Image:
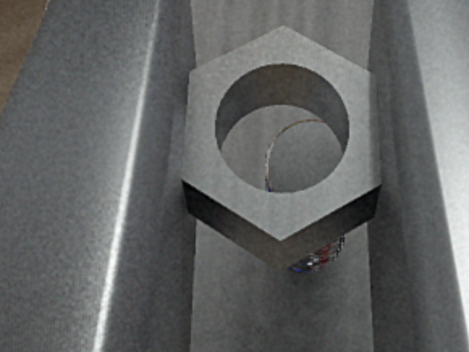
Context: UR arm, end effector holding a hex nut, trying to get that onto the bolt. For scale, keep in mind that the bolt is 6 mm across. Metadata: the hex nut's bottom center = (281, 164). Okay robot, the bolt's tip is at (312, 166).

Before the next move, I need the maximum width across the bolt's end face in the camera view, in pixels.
97 px

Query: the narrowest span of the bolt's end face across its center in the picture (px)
94 px

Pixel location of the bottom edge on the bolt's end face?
(314, 216)

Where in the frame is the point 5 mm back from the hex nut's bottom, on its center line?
(282, 126)

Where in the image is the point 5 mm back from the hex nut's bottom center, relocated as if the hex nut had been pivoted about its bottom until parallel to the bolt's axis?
(281, 138)

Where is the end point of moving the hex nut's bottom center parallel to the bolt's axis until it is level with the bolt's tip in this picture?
(281, 198)

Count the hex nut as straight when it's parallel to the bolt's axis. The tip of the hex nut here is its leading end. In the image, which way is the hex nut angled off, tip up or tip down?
Tip down

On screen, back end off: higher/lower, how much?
Higher, 7°

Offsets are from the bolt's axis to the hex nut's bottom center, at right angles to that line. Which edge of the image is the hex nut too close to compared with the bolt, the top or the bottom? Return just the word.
bottom
